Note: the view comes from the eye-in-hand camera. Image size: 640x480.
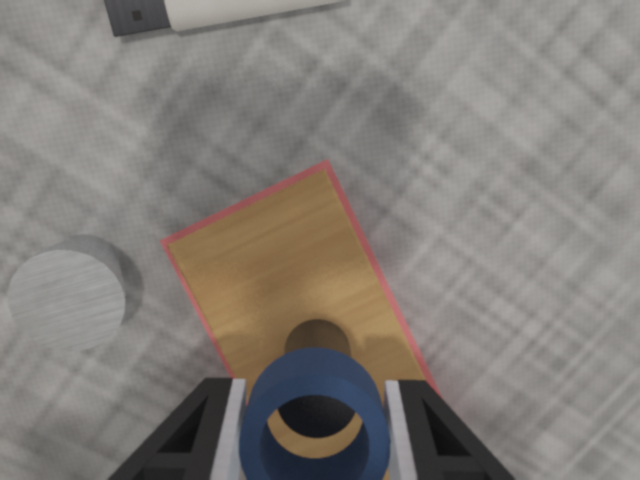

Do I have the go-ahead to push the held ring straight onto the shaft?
Yes. It's lined up and straight, so slide it straight on.
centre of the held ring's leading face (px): [314, 412]
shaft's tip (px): [317, 399]
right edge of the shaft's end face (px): [358, 399]
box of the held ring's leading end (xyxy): [248, 347, 381, 475]
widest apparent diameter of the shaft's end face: 82 px
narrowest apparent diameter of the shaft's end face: 78 px
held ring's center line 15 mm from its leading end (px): [314, 446]
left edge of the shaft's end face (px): [276, 398]
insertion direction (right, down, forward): [0.00, -0.13, 0.99]
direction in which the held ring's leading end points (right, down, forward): [-0.01, -0.13, 0.99]
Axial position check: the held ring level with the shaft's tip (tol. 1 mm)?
no
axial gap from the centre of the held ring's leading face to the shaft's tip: 5.7 mm
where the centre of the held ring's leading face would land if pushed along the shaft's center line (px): [315, 400]
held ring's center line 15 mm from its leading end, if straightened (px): [314, 447]
